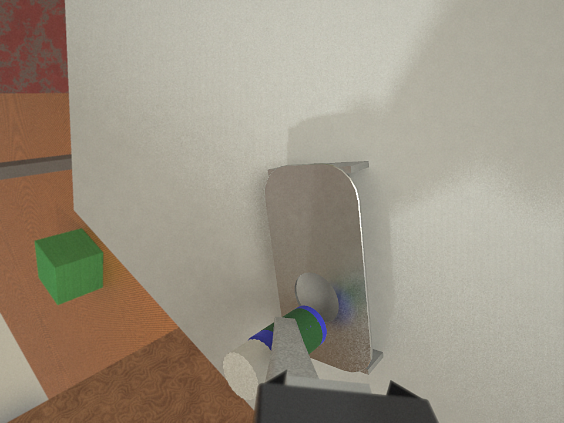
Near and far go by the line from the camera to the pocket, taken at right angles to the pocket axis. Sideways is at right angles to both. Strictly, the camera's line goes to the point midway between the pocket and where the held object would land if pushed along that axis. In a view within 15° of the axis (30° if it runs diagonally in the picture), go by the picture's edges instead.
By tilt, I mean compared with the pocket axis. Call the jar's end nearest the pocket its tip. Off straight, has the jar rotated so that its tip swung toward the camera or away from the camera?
Away from the camera
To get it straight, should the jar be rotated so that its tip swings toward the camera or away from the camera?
Toward the camera
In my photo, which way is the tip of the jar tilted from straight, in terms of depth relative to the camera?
Away from the camera
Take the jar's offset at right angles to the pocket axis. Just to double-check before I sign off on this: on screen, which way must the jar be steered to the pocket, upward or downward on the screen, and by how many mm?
Upward, 9 mm
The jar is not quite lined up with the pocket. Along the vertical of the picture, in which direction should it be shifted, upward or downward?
Upward
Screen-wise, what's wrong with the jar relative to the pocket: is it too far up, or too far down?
It's too far down on the screen.
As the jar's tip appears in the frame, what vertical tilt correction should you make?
Tip tilted up
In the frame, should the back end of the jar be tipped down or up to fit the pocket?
down
